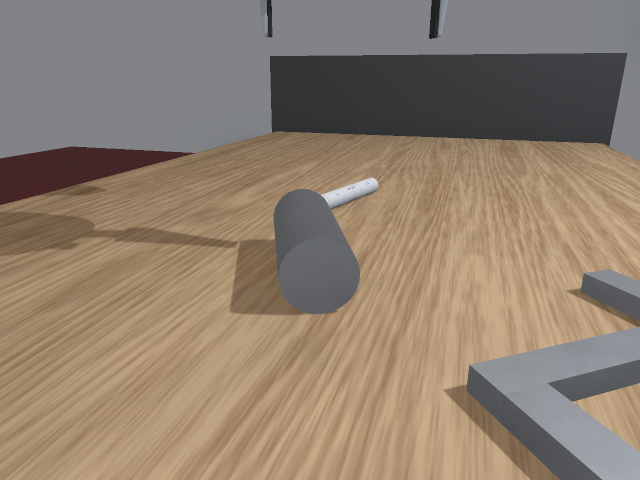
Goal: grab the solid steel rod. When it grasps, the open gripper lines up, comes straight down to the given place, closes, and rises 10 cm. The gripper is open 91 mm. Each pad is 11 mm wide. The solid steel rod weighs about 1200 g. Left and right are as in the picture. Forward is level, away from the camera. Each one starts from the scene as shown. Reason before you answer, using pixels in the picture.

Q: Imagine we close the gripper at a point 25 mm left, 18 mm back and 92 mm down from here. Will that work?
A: Open fingertips: (230, 201) and (383, 201)
Their height above the table: 46 mm
Way in: clear.
Between the pads: nothing. They close 5 mm short of it.
Answer: No.

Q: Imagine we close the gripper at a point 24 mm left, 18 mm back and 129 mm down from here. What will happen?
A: Open fingertips: (235, 260) and (382, 259)
Their height above the table: 9 mm
Way in: clear.
The fingers overlap it by 33 mm from their tips.
Width at the pads: 42 mm
Once gripped, the pads press on it head-on.
Weight: about 1200 g
Center of mass: (309, 241), 0 mm horizontally from the middle of where it's gripped
The pads can hold that.
Answer: It's held firmly, and lifts cleanly.
